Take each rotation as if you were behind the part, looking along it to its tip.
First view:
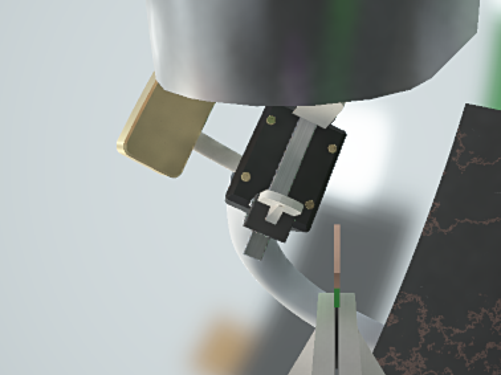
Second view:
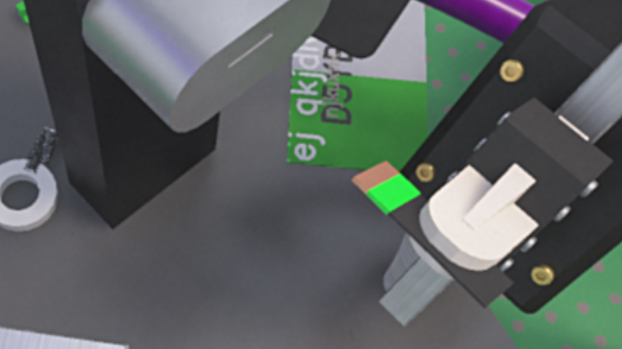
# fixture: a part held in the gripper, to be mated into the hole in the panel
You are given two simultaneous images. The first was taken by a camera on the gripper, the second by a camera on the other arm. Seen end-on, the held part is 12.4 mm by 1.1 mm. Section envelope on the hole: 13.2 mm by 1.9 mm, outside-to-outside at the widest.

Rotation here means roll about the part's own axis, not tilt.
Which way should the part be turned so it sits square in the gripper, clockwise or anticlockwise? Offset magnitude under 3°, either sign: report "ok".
ok
